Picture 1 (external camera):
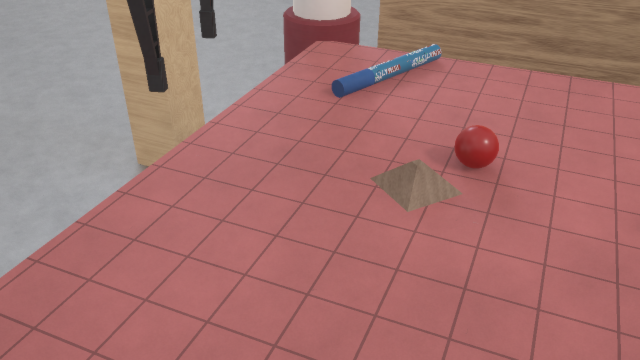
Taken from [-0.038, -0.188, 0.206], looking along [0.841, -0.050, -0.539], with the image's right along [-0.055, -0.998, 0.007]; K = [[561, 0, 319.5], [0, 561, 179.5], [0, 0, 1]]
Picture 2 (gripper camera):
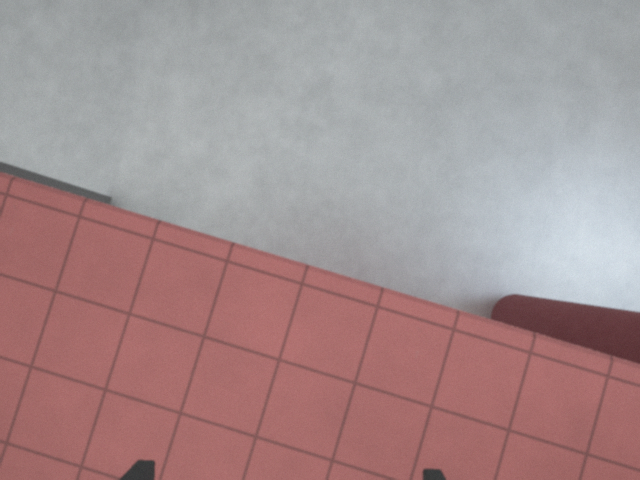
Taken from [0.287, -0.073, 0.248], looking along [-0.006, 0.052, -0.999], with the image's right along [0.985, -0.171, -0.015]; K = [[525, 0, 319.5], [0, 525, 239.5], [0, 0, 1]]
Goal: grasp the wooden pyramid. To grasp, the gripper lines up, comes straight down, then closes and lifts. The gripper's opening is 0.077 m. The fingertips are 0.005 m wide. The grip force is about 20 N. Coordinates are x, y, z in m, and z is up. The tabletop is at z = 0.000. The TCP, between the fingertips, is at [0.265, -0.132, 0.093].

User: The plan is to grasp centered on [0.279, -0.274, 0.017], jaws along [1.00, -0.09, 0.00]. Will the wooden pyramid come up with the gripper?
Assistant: No
